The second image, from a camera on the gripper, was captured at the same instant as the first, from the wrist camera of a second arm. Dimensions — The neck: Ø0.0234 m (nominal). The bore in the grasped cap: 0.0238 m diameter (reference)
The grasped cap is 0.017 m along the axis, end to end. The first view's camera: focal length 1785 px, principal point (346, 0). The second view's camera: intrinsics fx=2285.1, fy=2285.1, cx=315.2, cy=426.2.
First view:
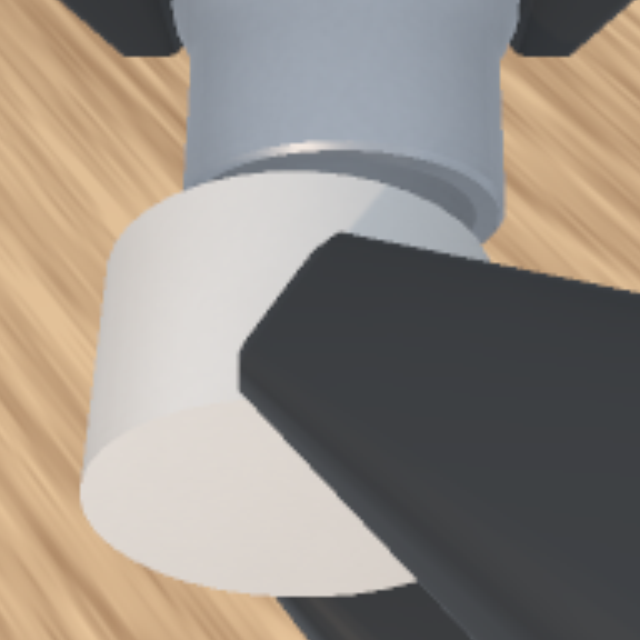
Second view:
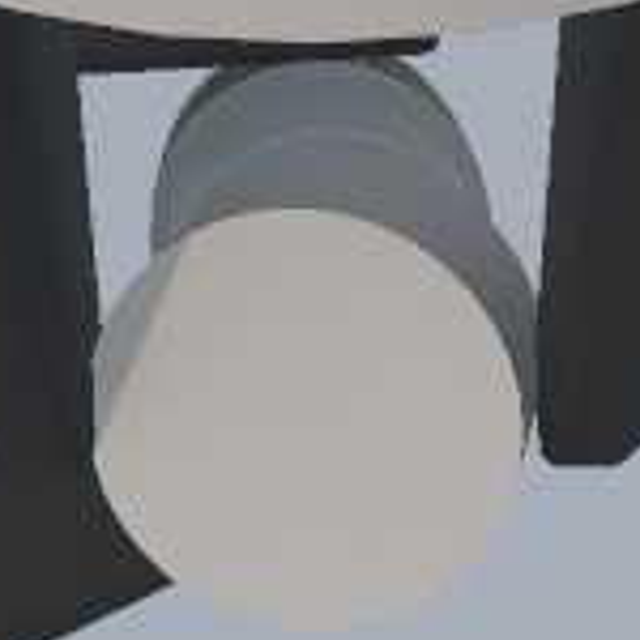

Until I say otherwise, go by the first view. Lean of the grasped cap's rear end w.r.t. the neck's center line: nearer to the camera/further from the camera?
Nearer

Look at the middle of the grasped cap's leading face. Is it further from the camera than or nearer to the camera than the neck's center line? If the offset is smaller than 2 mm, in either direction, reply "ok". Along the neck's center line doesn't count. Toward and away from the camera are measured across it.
ok

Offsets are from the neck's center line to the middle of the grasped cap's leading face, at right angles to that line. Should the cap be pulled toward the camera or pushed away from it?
pulled
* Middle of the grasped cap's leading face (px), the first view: (300, 284)
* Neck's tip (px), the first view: (343, 218)
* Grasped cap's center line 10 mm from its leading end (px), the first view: (296, 409)
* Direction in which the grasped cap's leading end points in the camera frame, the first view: [0.01, -0.74, 0.68]
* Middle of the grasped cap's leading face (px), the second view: (345, 350)
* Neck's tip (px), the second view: (327, 292)
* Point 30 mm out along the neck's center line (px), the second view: (343, 416)
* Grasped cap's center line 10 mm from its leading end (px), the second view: (320, 392)
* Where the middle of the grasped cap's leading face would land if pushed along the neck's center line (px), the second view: (343, 332)
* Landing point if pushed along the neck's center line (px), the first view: (301, 223)
